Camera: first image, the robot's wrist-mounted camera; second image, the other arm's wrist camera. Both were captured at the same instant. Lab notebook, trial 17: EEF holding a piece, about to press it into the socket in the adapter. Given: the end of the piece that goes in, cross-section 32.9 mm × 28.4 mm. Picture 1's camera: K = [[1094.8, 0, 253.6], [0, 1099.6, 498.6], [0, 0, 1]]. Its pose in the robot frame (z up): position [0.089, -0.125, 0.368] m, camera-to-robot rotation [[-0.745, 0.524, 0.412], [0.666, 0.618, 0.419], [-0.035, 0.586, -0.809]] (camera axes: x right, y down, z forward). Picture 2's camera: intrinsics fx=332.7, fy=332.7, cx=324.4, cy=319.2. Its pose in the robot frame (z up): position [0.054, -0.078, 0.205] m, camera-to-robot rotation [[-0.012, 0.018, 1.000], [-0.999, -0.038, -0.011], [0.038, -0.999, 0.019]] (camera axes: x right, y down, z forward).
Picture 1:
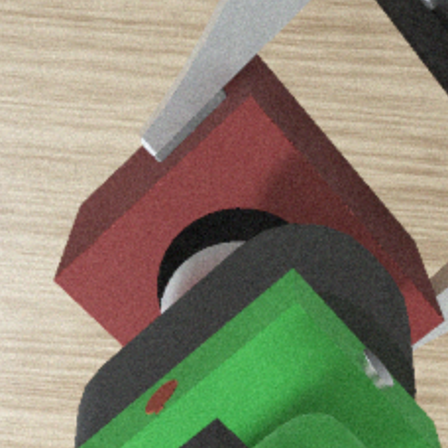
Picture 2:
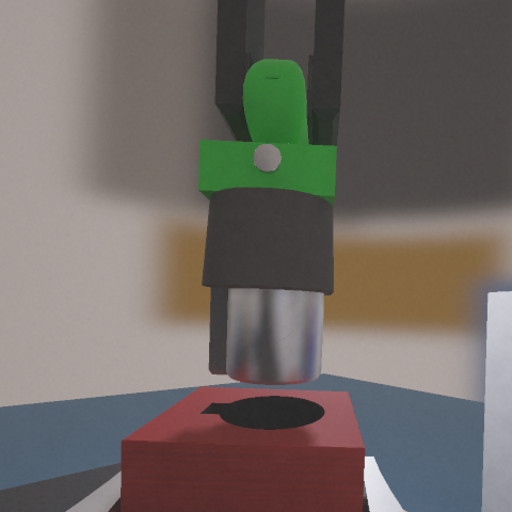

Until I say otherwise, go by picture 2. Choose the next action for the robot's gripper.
It's lined up and straight, so push it straight in.
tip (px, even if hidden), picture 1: (239, 314)
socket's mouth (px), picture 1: (240, 289)
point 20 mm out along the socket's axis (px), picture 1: (240, 335)
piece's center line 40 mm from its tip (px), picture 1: (239, 425)
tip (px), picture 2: (274, 374)
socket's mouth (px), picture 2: (273, 410)
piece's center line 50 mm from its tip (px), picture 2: (280, 207)
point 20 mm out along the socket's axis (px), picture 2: (275, 344)
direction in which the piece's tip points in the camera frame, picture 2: [-0.04, 1.00, 0.04]
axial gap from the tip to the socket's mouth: 11 mm
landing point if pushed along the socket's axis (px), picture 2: (273, 410)
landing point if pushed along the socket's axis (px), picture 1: (239, 290)
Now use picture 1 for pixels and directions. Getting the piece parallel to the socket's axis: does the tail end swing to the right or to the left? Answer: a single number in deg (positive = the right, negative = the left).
0
